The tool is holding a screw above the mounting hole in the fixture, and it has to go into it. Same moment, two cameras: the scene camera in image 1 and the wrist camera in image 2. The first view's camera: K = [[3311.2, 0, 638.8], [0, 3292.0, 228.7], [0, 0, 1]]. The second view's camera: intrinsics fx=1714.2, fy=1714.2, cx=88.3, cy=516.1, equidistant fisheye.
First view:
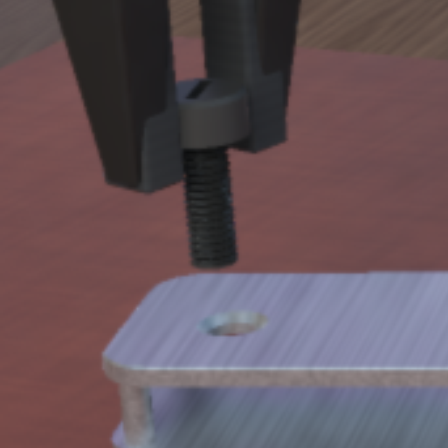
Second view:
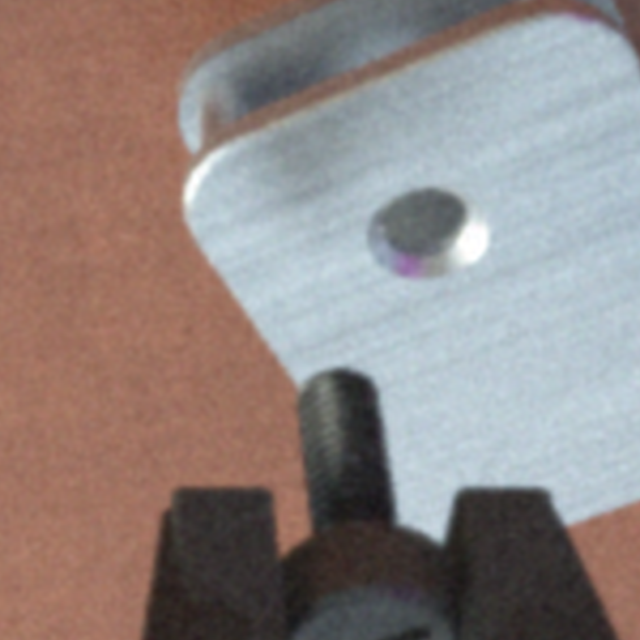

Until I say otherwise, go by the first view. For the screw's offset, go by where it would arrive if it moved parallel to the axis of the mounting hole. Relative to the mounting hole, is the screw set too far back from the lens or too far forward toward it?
Too far forward toward the lens, 12 mm.
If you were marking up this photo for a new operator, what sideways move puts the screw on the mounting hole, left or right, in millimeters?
Right, 2 mm
